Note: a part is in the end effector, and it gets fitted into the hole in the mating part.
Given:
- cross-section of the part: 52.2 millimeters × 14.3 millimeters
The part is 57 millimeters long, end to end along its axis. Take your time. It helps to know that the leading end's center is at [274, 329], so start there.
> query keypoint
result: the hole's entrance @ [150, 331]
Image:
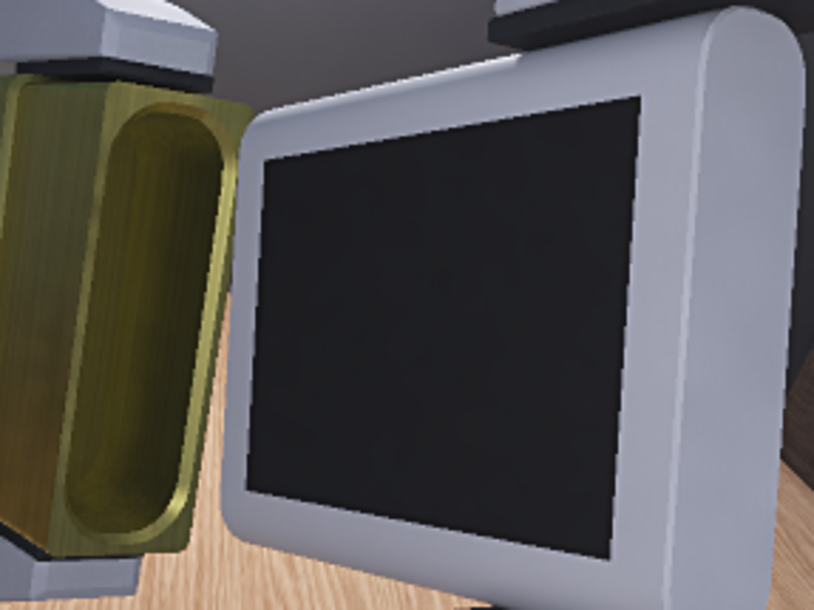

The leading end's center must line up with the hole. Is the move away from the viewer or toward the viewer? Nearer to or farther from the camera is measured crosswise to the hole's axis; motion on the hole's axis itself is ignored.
toward
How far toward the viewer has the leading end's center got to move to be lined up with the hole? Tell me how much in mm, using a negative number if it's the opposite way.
7.1
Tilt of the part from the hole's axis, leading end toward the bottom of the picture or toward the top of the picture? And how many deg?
down, 9°
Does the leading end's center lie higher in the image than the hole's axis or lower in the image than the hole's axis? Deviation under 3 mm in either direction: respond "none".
higher
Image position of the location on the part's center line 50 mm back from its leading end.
[663, 333]
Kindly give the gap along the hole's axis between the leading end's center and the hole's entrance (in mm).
14.9 mm
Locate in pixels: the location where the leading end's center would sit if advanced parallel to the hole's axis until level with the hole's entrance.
[202, 311]
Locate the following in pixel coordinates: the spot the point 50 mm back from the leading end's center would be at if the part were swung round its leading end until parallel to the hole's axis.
[646, 420]
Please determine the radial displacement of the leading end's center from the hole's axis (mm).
8.2 mm
